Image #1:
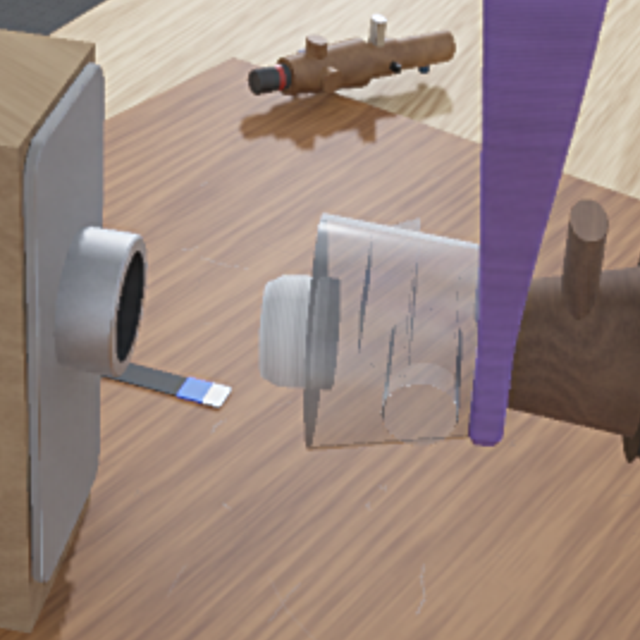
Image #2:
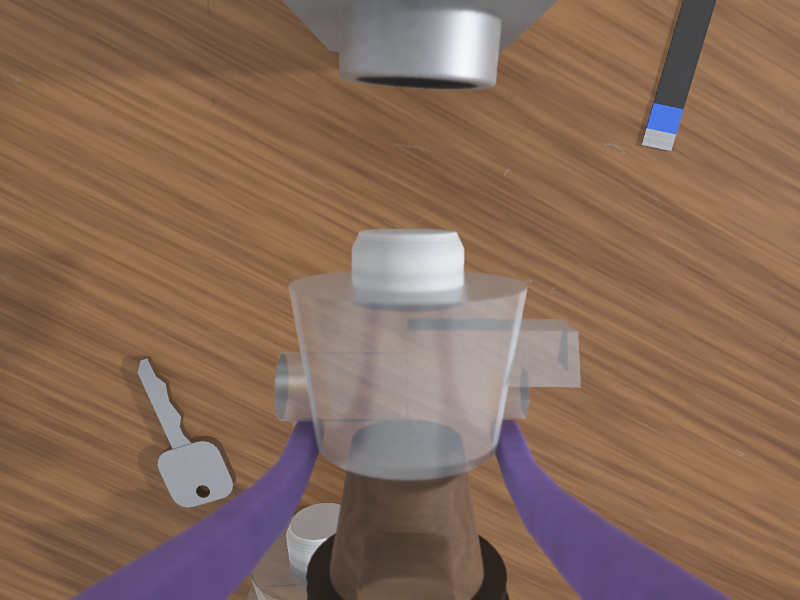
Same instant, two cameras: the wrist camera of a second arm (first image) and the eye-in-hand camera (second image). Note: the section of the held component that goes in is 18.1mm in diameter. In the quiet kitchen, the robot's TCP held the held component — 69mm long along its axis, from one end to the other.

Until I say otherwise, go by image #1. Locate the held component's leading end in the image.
x=265, y=330
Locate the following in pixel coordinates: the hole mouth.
x=130, y=306
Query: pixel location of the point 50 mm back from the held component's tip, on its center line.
x=581, y=348
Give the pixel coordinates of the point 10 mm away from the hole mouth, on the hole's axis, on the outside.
x=189, y=316
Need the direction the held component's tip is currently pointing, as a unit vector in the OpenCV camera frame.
[-0.98, -0.07, 0.16]
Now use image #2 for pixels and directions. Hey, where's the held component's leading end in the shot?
x=407, y=231
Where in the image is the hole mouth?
x=416, y=83
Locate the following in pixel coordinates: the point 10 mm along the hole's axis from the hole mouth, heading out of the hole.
x=412, y=150
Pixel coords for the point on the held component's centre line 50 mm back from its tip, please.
x=406, y=521
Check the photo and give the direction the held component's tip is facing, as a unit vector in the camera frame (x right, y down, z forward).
[0.00, -0.99, -0.16]
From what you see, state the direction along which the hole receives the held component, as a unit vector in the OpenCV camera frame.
[0.06, -0.97, -0.24]
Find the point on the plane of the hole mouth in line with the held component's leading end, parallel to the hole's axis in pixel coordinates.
x=416, y=83
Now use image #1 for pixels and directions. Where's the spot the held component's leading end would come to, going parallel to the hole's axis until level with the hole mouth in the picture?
x=130, y=307
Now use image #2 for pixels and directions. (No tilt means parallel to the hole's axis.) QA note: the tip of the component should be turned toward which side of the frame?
Right
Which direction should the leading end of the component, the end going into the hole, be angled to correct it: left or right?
right
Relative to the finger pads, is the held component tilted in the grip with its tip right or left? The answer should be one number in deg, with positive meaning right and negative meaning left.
0
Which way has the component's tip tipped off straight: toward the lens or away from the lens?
Away from the lens, by 5°.
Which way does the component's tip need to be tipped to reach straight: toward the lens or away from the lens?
Toward the lens, by 5°.
